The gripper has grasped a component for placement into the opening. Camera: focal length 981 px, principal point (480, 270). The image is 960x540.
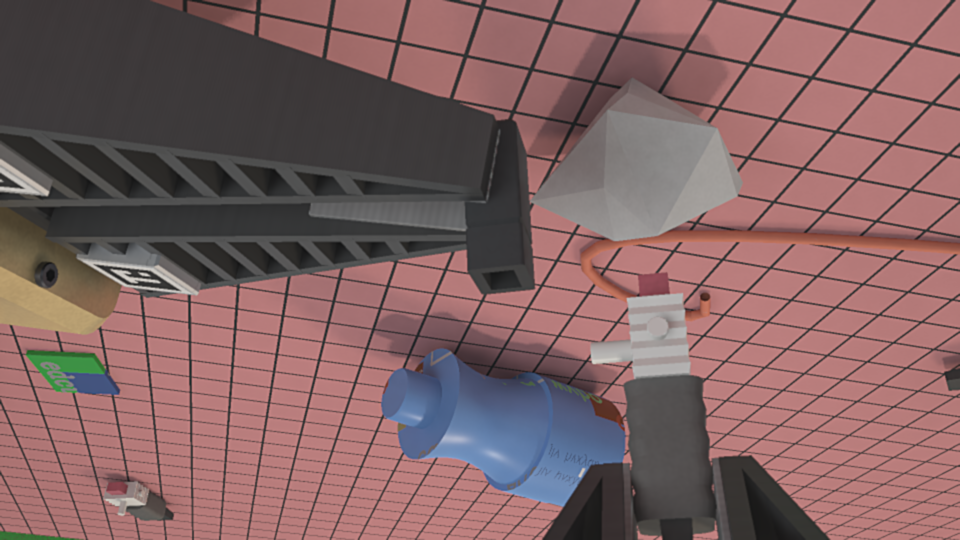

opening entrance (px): (502, 280)
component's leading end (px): (653, 283)
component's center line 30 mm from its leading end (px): (672, 481)
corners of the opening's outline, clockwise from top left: (481, 273), (513, 269), (522, 287), (491, 290)
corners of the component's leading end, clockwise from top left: (637, 274), (667, 271), (669, 292), (640, 294)
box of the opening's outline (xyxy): [481, 269, 522, 290]
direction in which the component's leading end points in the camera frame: [-0.01, -0.90, 0.43]
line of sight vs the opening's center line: 71°
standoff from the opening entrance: 1 mm
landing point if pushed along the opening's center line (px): (653, 279)
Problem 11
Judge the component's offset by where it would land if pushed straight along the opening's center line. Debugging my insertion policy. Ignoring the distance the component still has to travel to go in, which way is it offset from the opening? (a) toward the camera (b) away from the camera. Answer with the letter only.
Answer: b
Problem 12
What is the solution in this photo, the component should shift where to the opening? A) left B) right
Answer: A
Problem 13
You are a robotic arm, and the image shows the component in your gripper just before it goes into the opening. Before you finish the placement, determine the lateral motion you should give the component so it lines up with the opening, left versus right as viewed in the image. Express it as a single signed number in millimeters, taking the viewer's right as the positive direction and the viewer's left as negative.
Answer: -22 mm
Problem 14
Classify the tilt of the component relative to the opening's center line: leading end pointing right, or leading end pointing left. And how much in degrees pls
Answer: right, 1°
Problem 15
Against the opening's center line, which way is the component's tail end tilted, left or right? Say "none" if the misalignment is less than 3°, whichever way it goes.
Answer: none
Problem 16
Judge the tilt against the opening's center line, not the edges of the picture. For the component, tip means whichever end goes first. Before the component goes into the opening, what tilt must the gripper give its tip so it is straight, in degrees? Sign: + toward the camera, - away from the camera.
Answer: +5°
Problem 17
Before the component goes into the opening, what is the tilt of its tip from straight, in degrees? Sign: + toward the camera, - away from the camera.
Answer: -5°
